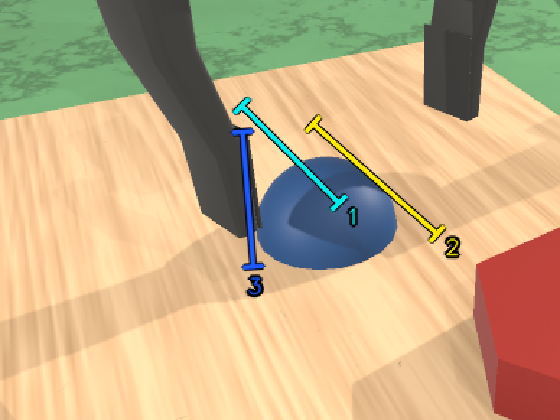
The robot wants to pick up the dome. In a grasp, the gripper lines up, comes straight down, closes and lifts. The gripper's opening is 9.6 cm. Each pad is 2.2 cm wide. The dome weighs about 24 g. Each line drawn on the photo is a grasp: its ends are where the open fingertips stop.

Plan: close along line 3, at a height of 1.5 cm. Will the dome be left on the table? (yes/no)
yes
